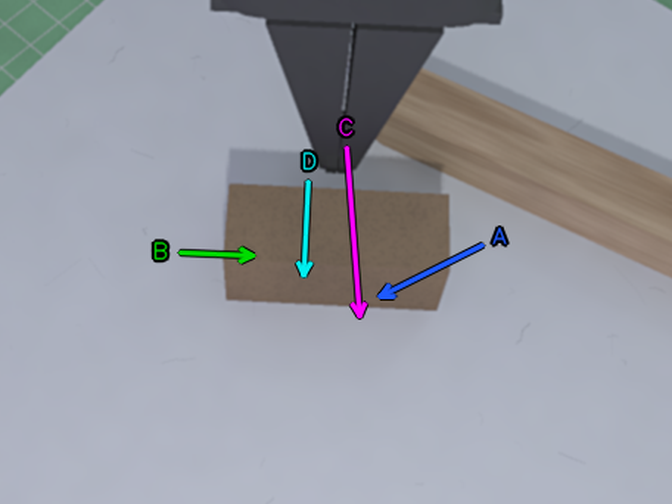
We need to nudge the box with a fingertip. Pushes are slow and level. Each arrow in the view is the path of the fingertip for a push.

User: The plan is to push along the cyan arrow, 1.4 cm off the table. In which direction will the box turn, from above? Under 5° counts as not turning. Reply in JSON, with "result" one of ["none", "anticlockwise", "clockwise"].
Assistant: {"result": "anticlockwise"}

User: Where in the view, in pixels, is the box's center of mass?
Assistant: [335, 248]

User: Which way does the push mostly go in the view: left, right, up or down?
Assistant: down
